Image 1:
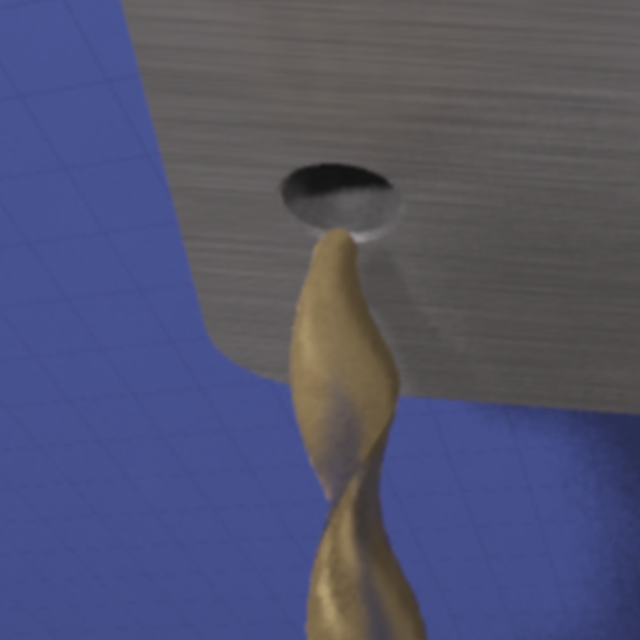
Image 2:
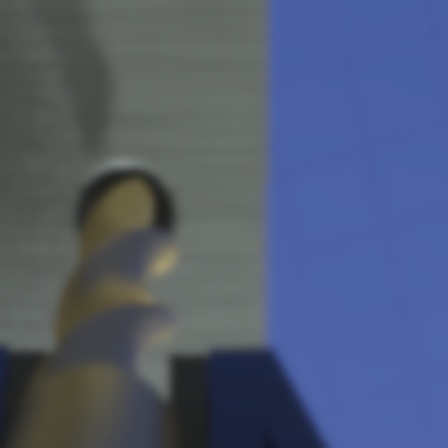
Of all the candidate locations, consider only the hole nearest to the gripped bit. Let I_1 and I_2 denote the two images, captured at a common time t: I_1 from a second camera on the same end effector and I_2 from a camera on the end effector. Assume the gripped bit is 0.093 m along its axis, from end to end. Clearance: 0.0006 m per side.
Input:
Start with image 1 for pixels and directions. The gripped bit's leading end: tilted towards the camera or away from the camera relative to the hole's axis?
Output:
Away

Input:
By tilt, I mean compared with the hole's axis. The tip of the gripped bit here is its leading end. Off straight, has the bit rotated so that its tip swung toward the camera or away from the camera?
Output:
Away from the camera

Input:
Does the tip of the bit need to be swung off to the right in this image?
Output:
Yes.

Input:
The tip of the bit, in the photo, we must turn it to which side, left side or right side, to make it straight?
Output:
right

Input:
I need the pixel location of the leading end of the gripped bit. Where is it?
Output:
(334, 262)

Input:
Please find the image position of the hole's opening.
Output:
(340, 204)

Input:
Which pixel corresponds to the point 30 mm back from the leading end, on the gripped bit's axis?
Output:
(365, 618)

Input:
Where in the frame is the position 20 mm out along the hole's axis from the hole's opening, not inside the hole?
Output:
(313, 431)

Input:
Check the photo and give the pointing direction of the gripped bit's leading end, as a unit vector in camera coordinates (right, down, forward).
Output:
[-0.08, -0.91, 0.41]

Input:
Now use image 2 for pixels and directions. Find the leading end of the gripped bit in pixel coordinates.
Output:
(132, 222)

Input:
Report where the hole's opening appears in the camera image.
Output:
(126, 214)

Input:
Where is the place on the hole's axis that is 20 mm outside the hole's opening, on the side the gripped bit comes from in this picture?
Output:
(159, 249)

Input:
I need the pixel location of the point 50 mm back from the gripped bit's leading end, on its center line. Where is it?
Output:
(99, 422)

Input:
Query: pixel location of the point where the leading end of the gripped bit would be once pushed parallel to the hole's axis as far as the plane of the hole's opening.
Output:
(124, 214)

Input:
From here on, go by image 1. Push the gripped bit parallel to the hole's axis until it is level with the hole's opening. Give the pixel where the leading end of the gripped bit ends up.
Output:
(341, 204)

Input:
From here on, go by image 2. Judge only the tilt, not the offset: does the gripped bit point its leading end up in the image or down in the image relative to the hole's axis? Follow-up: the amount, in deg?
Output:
Up, 4°

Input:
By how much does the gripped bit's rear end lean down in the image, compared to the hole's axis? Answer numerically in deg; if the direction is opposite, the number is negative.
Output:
4

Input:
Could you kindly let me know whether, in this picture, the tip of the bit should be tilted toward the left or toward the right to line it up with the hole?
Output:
The tip should be tilted toward the left.

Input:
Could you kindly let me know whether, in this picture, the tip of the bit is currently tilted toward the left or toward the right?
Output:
The tip is tilted toward the right.
